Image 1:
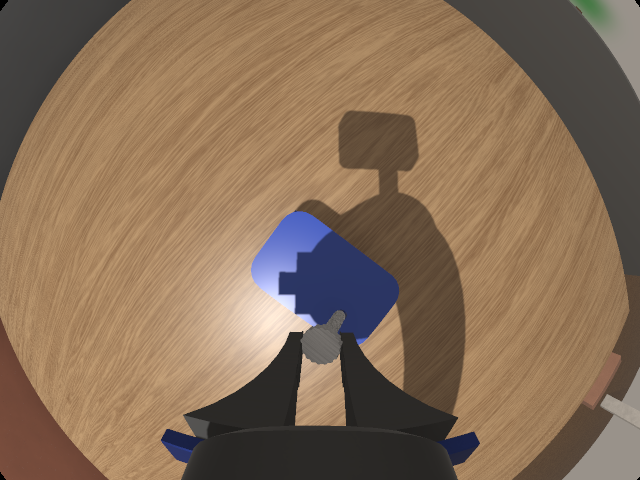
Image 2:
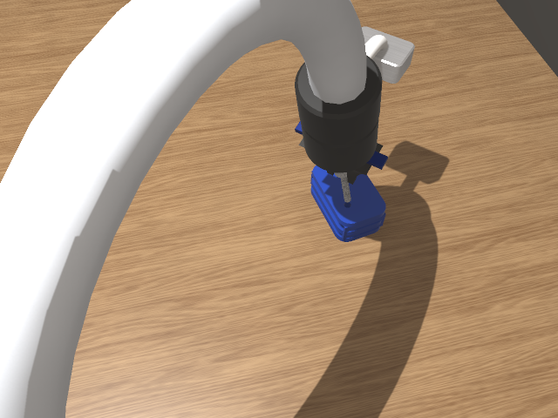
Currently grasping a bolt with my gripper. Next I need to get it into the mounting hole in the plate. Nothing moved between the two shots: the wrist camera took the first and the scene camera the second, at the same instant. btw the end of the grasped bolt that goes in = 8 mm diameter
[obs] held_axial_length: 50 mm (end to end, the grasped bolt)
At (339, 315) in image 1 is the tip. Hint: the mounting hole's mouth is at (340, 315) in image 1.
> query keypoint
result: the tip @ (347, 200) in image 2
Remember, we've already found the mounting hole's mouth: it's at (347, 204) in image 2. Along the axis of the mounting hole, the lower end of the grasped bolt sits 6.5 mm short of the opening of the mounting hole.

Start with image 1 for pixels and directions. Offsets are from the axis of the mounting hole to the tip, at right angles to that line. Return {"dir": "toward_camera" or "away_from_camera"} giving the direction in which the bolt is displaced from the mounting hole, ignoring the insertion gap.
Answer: {"dir": "toward_camera"}
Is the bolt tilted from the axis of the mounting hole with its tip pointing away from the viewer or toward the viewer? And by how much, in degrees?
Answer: 4 degrees away
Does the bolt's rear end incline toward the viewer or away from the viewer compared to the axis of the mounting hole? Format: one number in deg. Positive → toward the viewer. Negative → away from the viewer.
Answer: 4
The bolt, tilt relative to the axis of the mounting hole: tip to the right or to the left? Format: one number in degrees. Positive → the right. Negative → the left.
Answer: 14
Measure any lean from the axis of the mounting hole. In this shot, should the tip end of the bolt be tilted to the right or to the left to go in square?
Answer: It should be tilted to the left.
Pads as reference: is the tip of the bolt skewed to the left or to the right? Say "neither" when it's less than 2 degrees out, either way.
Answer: Right
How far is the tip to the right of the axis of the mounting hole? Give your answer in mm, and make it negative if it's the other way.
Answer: -0.9
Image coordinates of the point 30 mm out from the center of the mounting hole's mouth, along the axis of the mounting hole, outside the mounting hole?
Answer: (345, 330)
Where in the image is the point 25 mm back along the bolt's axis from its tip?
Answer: (331, 328)
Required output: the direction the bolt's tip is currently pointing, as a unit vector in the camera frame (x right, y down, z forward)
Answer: [0.25, 0.00, 0.97]
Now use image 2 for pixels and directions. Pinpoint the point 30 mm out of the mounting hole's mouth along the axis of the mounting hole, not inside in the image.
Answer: (350, 189)
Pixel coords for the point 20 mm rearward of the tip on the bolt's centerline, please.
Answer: (345, 187)
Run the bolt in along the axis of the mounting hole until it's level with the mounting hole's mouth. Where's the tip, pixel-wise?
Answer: (347, 203)
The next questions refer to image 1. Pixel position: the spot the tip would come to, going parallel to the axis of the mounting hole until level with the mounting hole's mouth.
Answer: (338, 313)
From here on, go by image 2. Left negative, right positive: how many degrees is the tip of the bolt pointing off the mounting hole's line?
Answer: 14°
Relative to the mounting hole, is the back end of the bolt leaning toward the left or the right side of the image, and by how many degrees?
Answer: Toward the left side, 14 degrees
